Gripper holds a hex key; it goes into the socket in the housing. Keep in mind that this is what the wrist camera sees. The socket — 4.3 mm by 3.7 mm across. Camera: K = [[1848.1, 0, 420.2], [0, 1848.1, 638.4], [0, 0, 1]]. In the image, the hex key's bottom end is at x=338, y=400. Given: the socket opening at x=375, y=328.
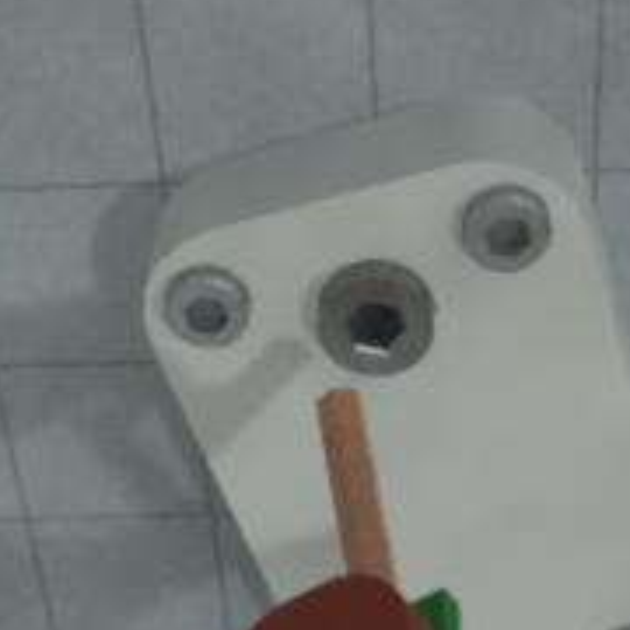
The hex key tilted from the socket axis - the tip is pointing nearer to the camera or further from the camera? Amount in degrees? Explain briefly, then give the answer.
If it were straight, the hex key would be seen about 37° from end-on
It's seen about 51° from end-on
Its rear end leans 51 - 37 = 14° further from the camera, so its tip points nearer to the camera
Final answer: 14 degrees nearer
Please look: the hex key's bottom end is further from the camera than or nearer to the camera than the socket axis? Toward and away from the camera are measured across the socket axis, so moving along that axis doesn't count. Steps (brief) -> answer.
Tip at x=338, y=400, socket at x=375, y=328
Gap along the axis ≈ 4.9 mm
Pushed straight in, it lands at x=340, y=359
Its miss has a component of 32.7 px further from the camera
Scale that way ≈ 11.36 px/mm
Offset = 32.7 / 11.36 = 2.9 mm
Final answer: further
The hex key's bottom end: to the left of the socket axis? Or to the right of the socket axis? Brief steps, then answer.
Tip at x=338, y=400, socket at x=375, y=328
Gap along the axis ≈ 4.9 mm
Pushed straight in, it lands at x=340, y=359
Its miss has a component of 33.7 px to the left
Scale that way ≈ 13.7 px/mm
Offset = 33.7 / 13.7 = 2.5 mm
Final answer: left
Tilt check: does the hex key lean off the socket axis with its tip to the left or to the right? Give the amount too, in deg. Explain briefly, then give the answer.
Tip at x=338, y=400
10 mm back along its center line: x=359, y=511
If it were straight, that would be at x=334, y=488
The difference has a component of 26.8 px to the right
At about 14.66 px/mm, that's 26.8 / 14.66 = 1.8 mm
Its rear end leans asin(1.8 / 10) = 10° that way, so its tip points to the left
Final answer: 10 degrees left
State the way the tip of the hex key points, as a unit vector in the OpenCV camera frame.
[-0.17, -0.83, 0.53]
